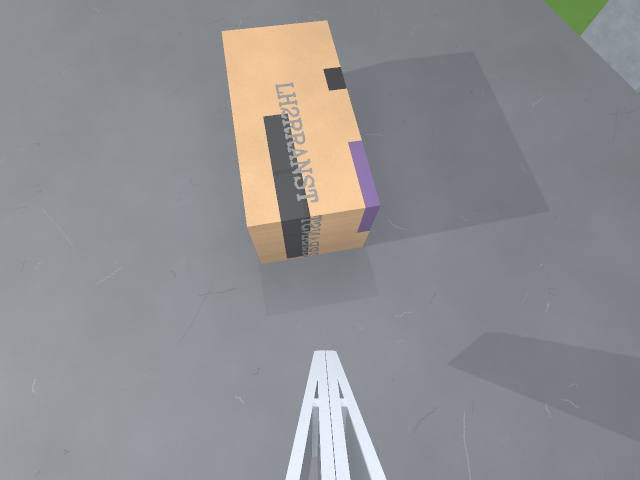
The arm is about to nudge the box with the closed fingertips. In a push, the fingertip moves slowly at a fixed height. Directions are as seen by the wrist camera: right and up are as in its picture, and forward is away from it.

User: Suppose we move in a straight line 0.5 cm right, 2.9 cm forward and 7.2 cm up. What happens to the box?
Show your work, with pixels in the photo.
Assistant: The push goes from (324, 366) to (335, 184).
In the photo, it goes mostly up.
The center of mass is at (294, 142). Projected to the push's height, it's at (293, 127).
The push's line passes right of the center of mass.
Pushing up, right of the center of mass, turns it counterclockwise.
Answer: It slides, and turns counterclockwise by about 10° (seen from above).
